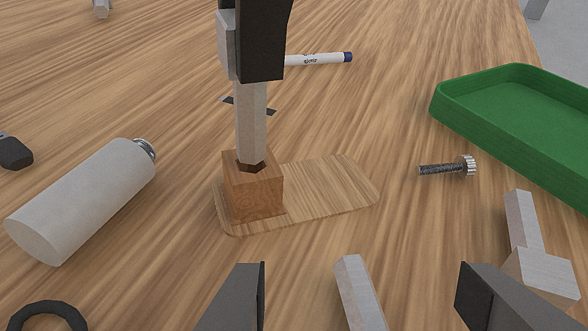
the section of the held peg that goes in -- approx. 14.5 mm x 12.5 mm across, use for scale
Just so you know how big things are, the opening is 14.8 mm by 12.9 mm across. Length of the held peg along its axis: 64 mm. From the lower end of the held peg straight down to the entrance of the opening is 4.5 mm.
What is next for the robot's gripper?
It's lined up and straight, so slide it straight in.
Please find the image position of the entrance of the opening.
(251, 162)
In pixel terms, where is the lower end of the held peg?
(251, 155)
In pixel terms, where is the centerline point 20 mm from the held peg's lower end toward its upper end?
(250, 119)
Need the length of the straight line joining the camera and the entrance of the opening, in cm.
17.4 cm
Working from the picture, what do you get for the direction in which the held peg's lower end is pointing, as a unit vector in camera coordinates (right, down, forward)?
[-0.06, 0.77, 0.64]
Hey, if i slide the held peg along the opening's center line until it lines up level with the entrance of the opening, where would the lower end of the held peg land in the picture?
(251, 162)
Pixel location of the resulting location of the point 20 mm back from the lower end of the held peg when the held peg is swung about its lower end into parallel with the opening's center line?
(250, 119)
